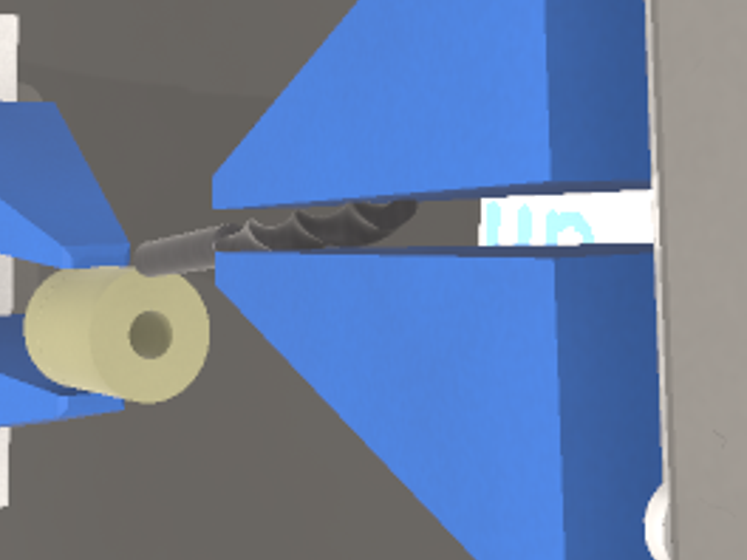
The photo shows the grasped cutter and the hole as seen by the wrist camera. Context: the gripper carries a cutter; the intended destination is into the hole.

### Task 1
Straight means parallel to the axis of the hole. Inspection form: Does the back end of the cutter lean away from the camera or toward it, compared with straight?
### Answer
The back end leans 9° toward the camera.
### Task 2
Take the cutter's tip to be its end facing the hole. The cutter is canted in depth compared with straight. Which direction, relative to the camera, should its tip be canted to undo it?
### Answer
Toward the camera
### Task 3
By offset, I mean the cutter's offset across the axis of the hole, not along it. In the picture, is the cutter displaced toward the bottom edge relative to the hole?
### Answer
No
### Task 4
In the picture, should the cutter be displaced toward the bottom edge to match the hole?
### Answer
Yes
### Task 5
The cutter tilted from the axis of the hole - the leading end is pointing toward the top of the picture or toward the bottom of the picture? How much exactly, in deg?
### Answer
Down, 3°
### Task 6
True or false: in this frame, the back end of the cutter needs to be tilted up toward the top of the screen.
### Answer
False
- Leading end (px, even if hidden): x=149, y=259
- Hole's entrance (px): x=151, y=334
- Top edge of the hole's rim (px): x=152, y=310
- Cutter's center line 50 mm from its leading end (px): x=304, y=231
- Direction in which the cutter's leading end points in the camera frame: [-0.35, 0.09, 0.93]
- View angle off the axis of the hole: 28°
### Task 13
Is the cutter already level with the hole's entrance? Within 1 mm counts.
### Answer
Yes
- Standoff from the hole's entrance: 0.7 mm
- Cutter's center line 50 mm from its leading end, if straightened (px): x=368, y=261
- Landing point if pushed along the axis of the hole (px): x=146, y=259
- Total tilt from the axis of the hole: 9°
